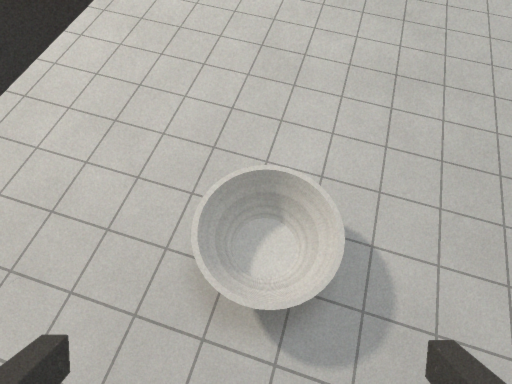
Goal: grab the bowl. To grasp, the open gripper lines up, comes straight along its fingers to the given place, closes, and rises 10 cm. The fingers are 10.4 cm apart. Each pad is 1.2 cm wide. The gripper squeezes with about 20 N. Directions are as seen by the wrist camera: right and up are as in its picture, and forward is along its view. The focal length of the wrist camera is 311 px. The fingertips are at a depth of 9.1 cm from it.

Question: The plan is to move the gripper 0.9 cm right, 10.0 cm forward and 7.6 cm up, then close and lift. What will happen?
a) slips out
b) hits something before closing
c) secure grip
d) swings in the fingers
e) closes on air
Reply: e
